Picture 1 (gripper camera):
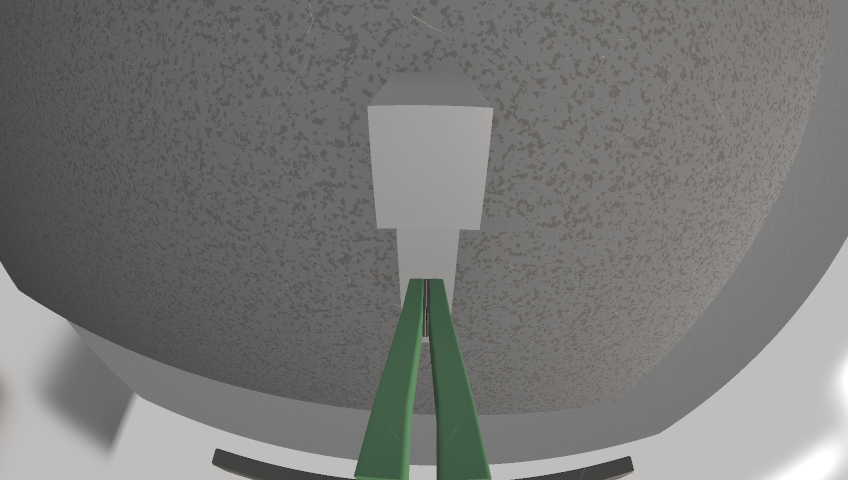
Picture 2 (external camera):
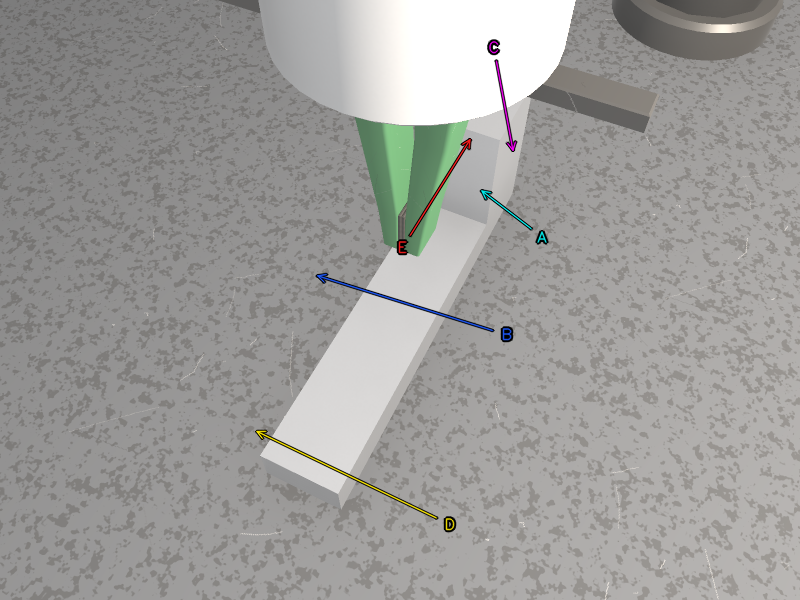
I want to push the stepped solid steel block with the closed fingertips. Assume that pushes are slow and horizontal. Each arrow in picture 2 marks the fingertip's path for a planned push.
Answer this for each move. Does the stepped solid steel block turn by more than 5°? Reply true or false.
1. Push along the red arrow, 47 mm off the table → false
